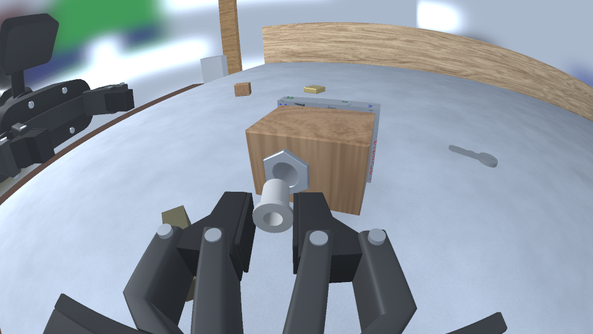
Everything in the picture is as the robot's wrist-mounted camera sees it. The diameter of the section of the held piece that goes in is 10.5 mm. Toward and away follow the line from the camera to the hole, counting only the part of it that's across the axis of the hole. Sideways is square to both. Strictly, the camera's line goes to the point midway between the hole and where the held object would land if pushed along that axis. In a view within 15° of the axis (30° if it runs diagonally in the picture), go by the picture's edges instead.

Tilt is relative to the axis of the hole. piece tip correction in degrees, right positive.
18

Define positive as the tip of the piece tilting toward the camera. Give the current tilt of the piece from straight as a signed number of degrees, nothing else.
-11
